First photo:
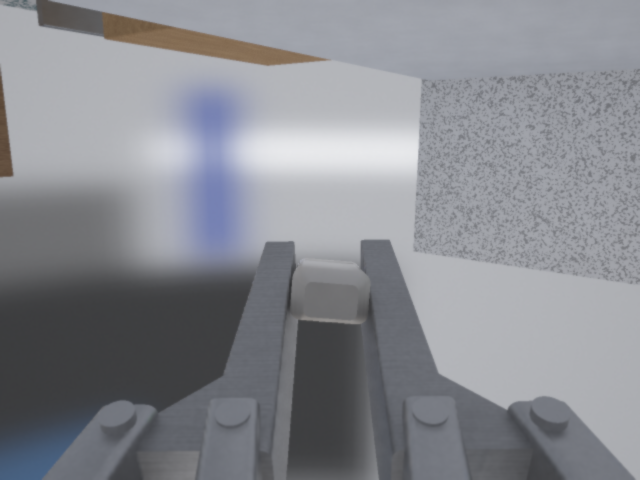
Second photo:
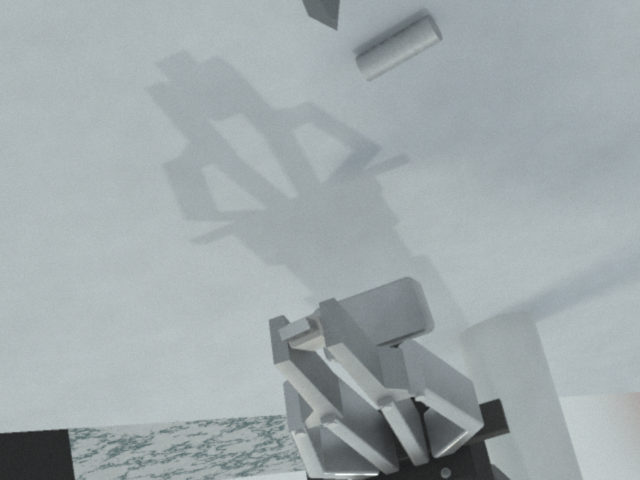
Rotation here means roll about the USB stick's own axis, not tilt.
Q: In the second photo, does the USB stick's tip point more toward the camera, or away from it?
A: toward
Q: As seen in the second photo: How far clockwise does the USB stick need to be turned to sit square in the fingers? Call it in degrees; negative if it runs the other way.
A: 6
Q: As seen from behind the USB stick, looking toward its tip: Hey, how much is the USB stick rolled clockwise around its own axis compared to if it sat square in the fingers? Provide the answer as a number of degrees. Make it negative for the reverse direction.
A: 6
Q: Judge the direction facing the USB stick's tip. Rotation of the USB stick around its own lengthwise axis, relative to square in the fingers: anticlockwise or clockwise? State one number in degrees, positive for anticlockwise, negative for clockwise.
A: 6
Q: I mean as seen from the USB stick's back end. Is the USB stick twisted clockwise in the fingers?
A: yes
